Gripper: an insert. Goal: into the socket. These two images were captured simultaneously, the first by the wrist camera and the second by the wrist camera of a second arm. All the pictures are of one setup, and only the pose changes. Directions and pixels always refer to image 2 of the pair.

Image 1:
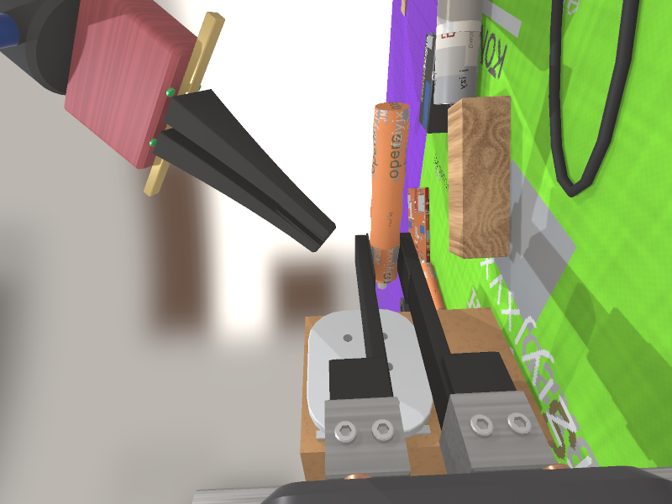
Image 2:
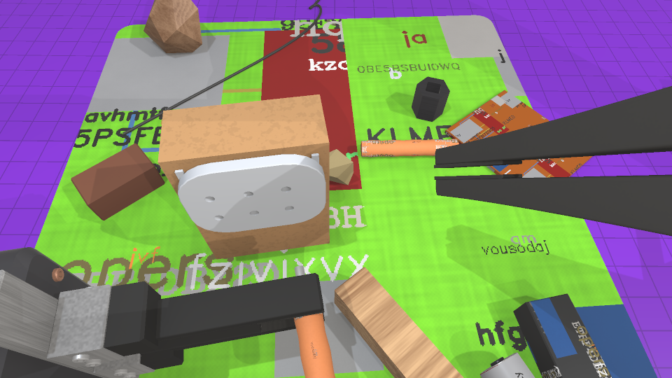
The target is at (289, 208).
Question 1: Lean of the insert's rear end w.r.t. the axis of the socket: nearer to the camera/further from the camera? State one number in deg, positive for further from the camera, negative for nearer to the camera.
1

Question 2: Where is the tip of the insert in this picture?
(298, 267)

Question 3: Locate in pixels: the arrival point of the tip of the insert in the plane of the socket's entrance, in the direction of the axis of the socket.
(291, 206)

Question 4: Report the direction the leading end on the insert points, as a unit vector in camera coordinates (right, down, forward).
[-0.23, -0.83, 0.51]

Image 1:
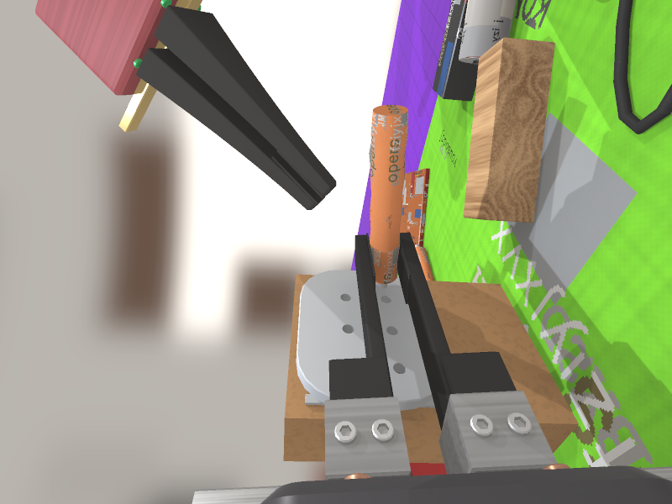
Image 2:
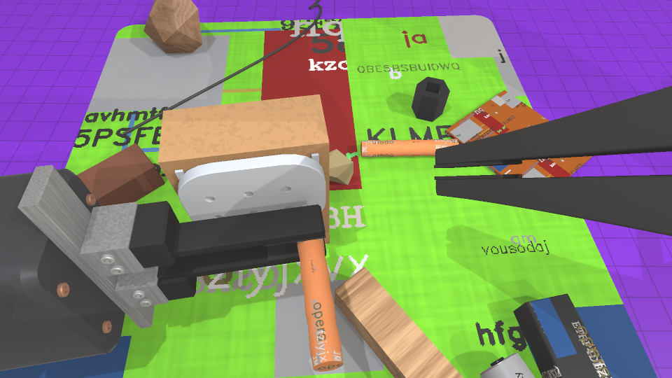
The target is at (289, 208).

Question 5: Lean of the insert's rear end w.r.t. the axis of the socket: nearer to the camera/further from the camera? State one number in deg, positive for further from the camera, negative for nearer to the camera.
-7

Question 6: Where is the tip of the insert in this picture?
(305, 206)

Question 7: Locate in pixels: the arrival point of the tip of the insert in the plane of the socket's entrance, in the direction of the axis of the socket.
(304, 205)

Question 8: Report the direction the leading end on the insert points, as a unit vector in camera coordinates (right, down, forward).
[-0.16, -0.75, 0.64]

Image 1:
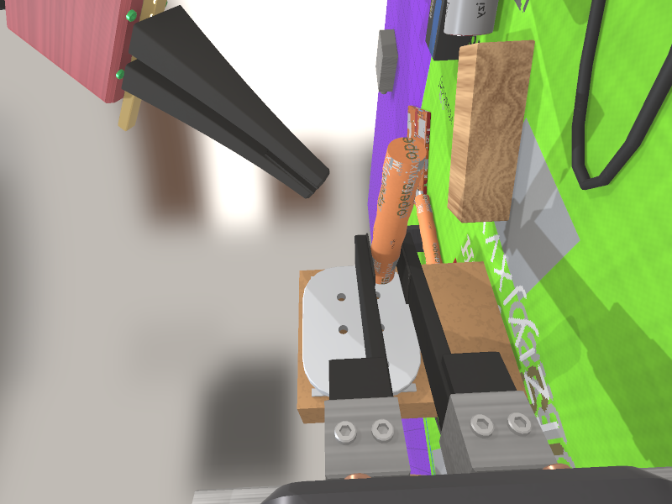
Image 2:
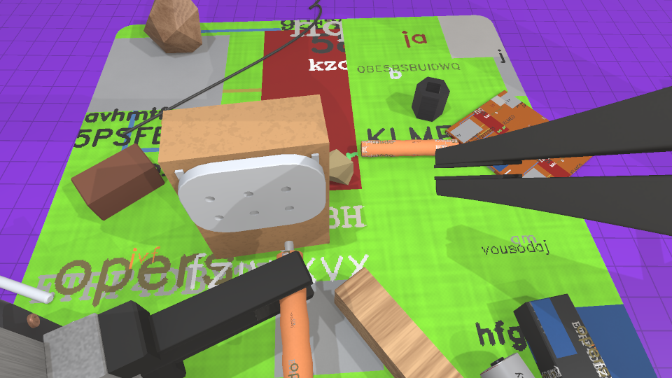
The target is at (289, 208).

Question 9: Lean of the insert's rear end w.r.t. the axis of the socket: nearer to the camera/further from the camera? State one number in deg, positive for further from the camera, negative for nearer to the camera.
2

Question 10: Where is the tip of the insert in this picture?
(288, 242)

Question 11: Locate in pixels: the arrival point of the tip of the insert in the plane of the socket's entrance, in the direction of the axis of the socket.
(285, 209)

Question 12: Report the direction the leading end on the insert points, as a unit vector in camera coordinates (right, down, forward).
[-0.13, -0.85, 0.51]

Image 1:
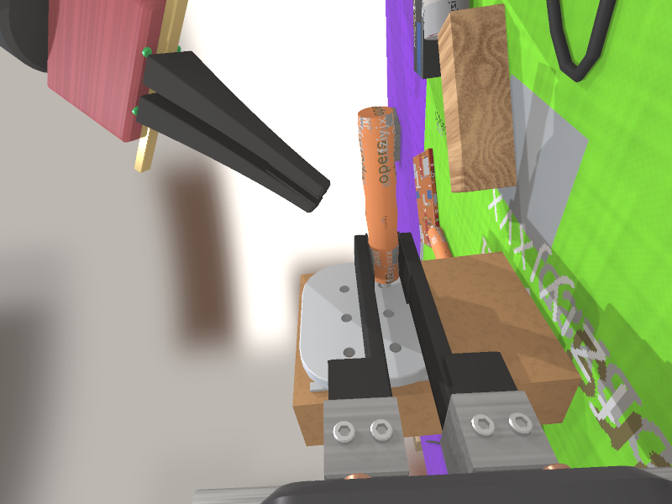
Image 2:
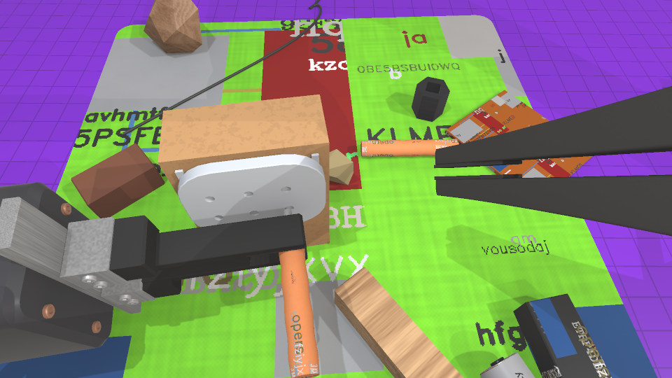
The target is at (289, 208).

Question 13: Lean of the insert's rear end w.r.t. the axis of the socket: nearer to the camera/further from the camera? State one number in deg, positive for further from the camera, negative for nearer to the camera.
0

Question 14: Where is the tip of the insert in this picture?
(287, 210)

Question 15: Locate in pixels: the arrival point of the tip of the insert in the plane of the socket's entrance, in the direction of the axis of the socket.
(287, 209)

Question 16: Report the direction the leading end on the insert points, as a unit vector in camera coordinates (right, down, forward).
[-0.16, -0.83, 0.54]

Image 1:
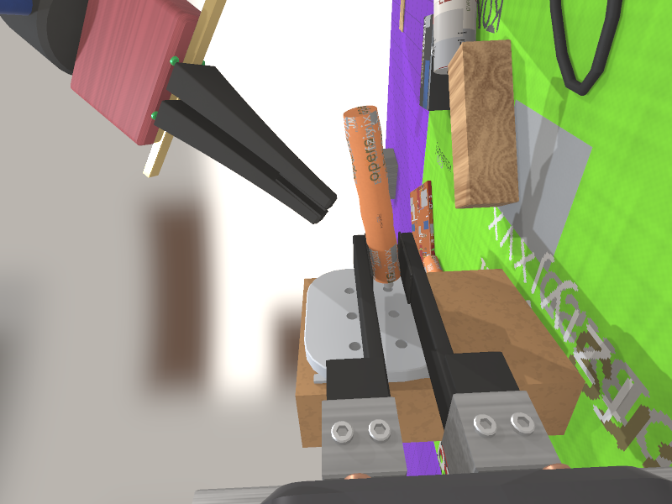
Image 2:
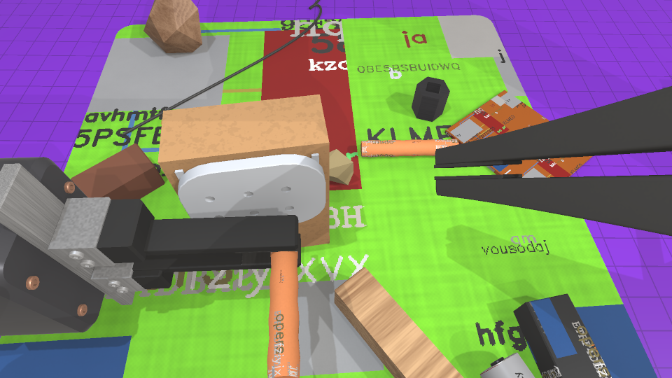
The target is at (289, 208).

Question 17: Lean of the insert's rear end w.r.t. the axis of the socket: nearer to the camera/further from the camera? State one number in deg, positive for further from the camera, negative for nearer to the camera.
-9

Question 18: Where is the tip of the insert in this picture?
(284, 215)

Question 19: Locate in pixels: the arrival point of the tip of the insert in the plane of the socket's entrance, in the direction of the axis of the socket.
(283, 209)

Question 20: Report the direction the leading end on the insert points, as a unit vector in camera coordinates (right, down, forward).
[-0.08, -0.74, 0.67]
